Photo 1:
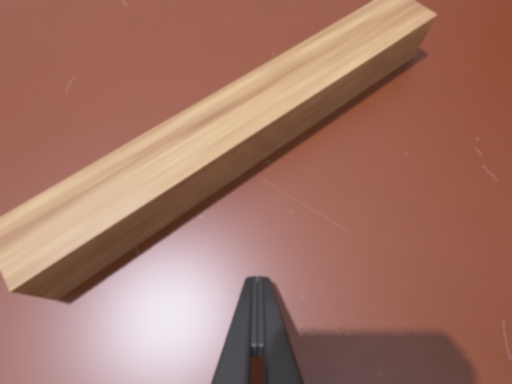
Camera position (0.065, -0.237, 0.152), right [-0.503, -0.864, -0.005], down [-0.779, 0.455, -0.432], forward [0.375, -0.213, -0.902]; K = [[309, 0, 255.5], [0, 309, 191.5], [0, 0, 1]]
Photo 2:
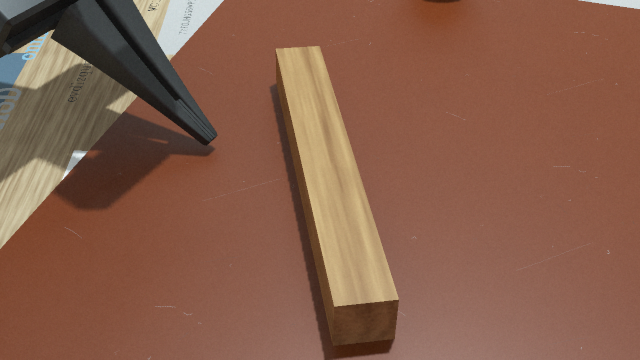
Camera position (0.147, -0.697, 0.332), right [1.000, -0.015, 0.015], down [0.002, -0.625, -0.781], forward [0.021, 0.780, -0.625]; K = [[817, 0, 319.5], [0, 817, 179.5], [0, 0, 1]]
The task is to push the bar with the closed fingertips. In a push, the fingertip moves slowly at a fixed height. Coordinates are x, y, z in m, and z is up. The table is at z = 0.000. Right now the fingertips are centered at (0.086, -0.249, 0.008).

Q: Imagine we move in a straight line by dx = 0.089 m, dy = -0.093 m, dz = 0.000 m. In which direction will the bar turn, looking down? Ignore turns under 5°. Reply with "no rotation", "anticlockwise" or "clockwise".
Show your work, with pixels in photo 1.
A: The push goes from (257, 281) to (314, 78).
In photo 1, it goes mostly up.
The center of mass is at (251, 120). Projected to the push's height, it's at (251, 128).
The push's line passes right of the center of mass.
Pushing up, right of the center of mass, turns it counterclockwise.
Answer: anticlockwise
